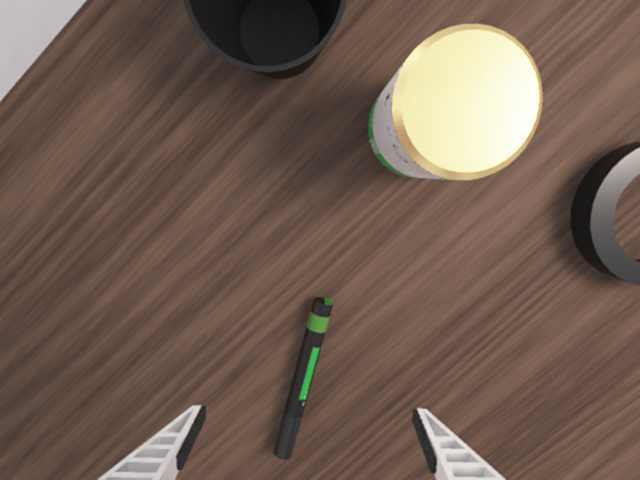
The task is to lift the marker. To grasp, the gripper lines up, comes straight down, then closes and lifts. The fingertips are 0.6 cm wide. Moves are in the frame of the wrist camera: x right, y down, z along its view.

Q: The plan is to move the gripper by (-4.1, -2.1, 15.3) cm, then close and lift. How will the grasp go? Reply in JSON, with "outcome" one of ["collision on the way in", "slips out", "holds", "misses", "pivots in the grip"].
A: {"outcome": "collision on the way in"}

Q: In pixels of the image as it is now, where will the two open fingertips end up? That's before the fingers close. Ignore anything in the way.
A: (209, 304) and (317, 306)
